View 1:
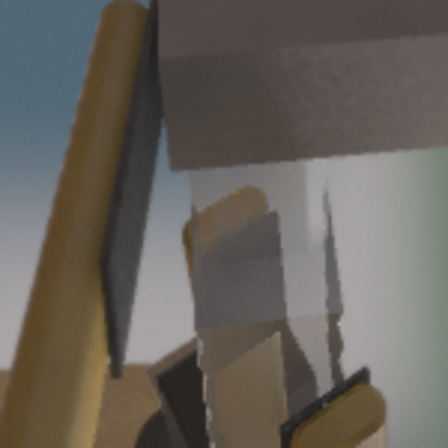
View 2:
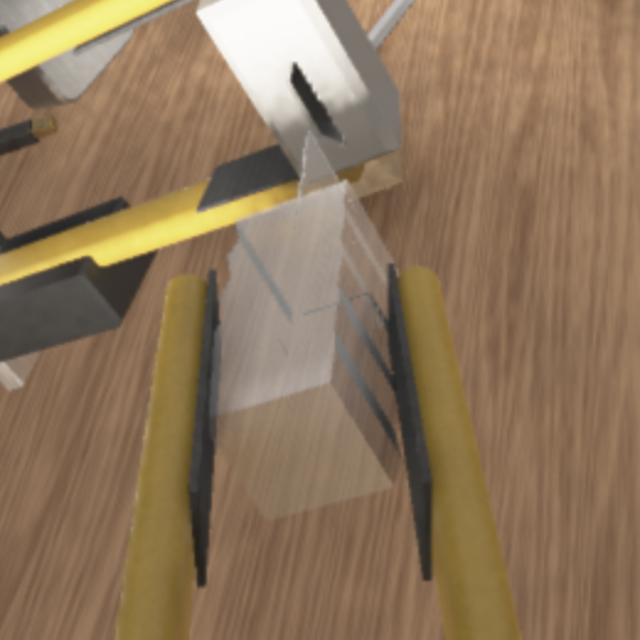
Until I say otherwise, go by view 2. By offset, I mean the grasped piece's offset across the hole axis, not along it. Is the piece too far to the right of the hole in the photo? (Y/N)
Y

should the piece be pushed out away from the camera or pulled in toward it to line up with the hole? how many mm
pulled in toward the camera, 5 mm

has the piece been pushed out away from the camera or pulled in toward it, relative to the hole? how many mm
pushed out away from the camera, 5 mm

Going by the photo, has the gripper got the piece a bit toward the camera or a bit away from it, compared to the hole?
A bit away from the camera, 5 mm.
